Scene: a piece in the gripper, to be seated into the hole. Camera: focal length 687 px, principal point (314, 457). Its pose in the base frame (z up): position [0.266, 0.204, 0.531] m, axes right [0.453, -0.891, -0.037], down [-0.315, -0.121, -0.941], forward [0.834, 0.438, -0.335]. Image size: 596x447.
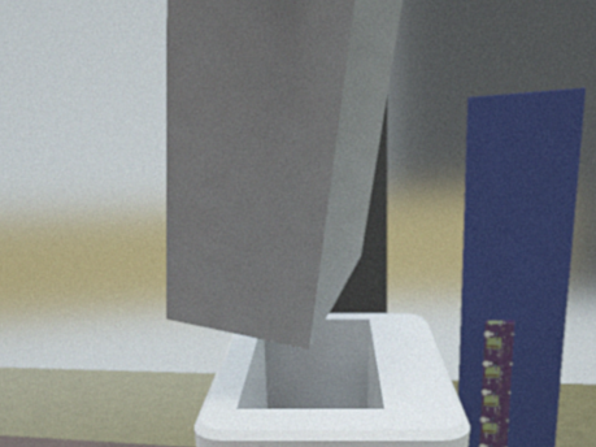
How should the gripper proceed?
Swing the piece's back end 8° left and 7° away from the camera, pivoting on its leading end. Twist it 11° counterclockwise, as seen from its back end. Shift the piece 8 mm right and 1 mm away from the camera. Then guide it straight in.
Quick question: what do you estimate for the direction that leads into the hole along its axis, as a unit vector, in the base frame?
[0.12, 0.09, -0.99]
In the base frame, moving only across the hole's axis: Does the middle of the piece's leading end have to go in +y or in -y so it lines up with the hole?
-y
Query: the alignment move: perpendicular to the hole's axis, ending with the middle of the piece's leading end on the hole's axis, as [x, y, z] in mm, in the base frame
[5.0, -6.2, 0.0]
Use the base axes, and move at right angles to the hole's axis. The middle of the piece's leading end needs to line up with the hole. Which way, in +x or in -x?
+x
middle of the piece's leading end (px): (277, 283)
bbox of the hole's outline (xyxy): [236, 318, 384, 409]
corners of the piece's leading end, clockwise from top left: (165, 319), (255, 236), (360, 256), (309, 350)
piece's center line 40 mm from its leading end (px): (297, 78)
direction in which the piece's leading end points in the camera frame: [-0.12, 0.82, 0.56]
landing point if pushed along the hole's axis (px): (280, 359)
